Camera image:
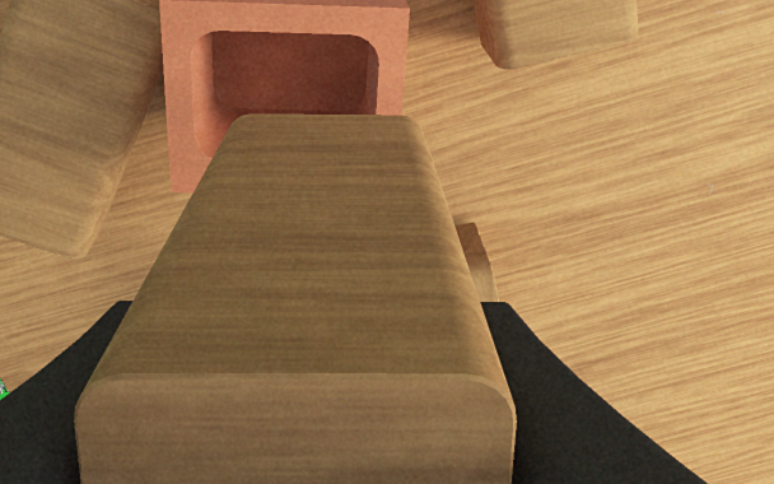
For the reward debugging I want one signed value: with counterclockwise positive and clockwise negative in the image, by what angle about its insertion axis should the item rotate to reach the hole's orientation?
-2°

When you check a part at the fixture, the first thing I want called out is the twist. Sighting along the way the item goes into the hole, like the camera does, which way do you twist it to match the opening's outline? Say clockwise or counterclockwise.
clockwise

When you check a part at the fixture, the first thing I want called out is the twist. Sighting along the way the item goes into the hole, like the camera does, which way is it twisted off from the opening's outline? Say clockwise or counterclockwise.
counterclockwise

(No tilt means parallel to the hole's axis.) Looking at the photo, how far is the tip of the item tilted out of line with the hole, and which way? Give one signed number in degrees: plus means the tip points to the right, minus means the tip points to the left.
3°

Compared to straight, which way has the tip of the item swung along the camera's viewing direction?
Away from the camera

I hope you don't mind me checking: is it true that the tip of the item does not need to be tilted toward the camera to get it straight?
No

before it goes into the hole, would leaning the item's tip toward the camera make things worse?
no

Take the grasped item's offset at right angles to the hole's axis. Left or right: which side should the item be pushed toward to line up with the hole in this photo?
left

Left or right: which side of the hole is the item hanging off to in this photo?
right

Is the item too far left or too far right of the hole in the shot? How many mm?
Right, 10.6 mm

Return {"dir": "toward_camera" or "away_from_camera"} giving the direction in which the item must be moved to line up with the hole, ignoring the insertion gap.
{"dir": "toward_camera"}

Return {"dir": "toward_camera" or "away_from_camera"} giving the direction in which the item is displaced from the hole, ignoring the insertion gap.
{"dir": "away_from_camera"}

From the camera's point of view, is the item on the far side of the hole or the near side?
The far side
